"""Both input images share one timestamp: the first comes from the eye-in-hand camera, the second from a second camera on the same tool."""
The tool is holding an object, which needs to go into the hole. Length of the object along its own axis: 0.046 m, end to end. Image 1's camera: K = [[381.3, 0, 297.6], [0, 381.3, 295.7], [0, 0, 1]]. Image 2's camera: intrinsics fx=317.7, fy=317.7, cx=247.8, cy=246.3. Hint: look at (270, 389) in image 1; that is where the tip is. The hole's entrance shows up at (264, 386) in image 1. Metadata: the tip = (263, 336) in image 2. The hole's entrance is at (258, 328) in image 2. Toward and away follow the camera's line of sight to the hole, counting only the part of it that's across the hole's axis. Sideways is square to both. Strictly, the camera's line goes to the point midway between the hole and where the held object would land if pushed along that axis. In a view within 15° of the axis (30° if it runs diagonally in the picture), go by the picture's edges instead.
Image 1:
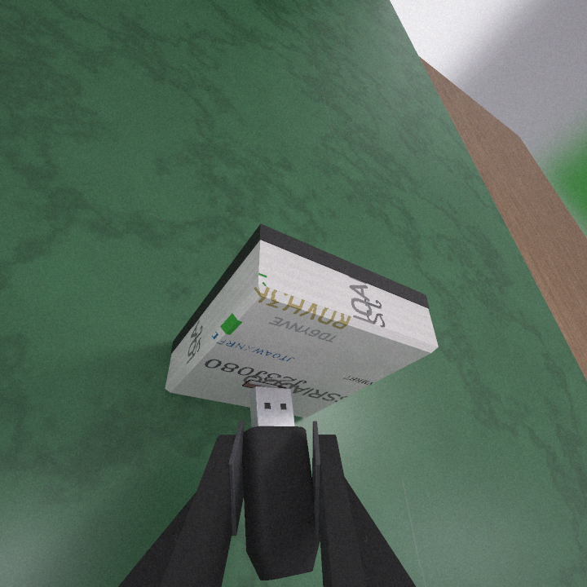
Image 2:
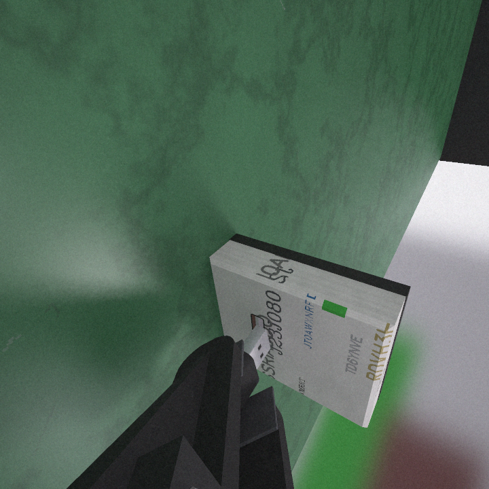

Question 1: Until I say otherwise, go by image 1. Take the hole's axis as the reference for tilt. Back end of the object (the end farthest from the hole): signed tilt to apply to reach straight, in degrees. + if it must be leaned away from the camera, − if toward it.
-3°
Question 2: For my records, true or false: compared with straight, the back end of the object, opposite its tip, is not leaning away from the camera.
False
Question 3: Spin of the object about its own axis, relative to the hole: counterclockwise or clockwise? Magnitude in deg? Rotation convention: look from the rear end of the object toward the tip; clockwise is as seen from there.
counterclockwise, 1°
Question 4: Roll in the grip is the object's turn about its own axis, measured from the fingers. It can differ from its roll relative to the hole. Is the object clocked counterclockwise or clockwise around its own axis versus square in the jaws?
clockwise
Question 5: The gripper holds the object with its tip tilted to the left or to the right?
The tip is tilted to the left.
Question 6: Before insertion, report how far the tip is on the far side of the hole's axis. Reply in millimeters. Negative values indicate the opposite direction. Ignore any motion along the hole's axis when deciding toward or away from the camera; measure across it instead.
-3
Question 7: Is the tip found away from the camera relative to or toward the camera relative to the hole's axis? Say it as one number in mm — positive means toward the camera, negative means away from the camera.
+3
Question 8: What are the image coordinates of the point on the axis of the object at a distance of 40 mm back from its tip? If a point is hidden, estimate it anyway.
(284, 547)
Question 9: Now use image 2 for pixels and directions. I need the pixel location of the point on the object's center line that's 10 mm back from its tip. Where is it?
(248, 358)
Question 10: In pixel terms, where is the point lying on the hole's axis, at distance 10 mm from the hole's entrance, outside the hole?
(243, 347)
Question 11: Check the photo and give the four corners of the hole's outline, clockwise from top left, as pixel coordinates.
(251, 314), (263, 319), (264, 341), (253, 336)
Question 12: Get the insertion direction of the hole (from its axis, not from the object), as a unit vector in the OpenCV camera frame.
[0.56, -0.51, 0.65]
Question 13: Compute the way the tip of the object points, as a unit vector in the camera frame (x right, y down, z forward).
[0.55, -0.60, 0.58]
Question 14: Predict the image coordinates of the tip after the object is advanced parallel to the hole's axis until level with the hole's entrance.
(267, 332)
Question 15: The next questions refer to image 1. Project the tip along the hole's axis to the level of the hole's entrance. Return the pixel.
(270, 382)
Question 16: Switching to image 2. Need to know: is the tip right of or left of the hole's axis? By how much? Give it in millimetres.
right, 3 mm
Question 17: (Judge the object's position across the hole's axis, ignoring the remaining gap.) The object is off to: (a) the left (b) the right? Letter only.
b
